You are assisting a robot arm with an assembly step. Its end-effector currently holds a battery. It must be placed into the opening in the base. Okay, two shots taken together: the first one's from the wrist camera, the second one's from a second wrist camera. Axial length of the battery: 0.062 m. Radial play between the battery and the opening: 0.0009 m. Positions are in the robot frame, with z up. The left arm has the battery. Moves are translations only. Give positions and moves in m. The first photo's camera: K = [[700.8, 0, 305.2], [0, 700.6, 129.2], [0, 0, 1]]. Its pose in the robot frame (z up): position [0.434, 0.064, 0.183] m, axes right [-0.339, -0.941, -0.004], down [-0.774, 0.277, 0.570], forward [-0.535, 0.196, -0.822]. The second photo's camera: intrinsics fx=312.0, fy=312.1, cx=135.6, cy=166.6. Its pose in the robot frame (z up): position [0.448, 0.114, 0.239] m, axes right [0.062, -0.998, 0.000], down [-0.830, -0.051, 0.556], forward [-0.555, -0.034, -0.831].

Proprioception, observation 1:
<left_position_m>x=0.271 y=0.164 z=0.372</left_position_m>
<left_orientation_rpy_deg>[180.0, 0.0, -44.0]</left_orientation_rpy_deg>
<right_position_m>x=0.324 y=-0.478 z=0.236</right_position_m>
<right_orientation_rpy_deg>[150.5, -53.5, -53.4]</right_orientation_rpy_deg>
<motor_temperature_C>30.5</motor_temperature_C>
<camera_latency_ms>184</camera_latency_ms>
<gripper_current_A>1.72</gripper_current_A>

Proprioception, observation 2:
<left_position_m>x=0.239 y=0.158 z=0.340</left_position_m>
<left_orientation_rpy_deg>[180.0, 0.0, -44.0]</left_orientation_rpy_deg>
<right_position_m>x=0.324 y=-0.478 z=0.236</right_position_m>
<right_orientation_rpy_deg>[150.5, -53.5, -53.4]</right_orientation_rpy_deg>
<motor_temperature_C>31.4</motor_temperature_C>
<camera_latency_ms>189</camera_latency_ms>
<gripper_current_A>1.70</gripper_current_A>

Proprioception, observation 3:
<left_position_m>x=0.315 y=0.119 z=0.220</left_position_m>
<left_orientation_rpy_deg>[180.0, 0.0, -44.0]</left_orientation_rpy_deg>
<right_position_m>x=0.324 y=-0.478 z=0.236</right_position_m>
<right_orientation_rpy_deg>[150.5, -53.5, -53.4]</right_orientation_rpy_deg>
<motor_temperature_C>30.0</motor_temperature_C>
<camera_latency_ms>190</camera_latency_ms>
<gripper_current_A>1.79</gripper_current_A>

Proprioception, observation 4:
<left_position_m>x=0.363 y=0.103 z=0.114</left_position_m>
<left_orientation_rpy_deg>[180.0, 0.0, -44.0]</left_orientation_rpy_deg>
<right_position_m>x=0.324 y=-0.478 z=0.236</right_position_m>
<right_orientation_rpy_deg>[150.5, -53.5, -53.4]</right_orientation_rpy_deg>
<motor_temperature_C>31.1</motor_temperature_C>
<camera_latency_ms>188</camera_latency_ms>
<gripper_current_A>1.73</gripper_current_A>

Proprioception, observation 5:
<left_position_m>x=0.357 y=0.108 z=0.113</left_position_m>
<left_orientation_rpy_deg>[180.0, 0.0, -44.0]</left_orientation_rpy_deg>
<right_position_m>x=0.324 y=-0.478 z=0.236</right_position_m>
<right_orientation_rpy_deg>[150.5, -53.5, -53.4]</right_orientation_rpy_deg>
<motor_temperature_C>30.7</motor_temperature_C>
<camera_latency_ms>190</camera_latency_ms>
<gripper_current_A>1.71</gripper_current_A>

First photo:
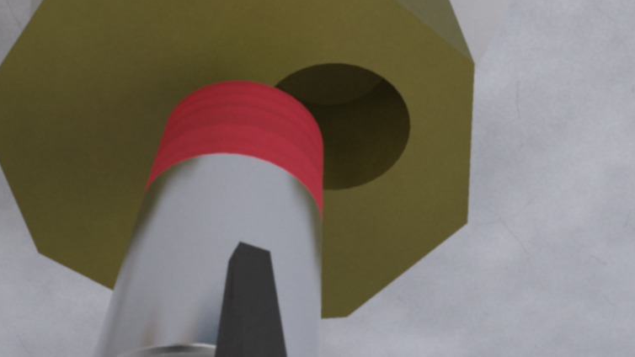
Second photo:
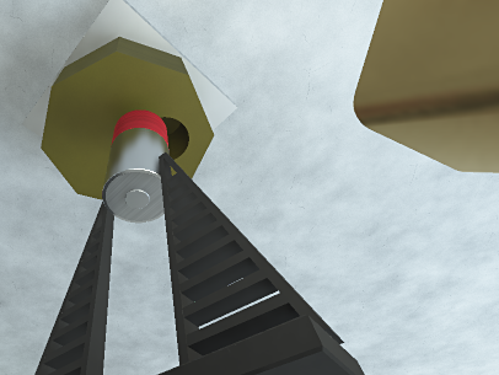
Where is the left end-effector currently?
x=0.357 y=0.108 z=0.113
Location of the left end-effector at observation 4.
x=0.363 y=0.103 z=0.114
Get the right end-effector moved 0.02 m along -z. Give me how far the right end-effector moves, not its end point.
x=0.000 y=0.000 z=-0.020
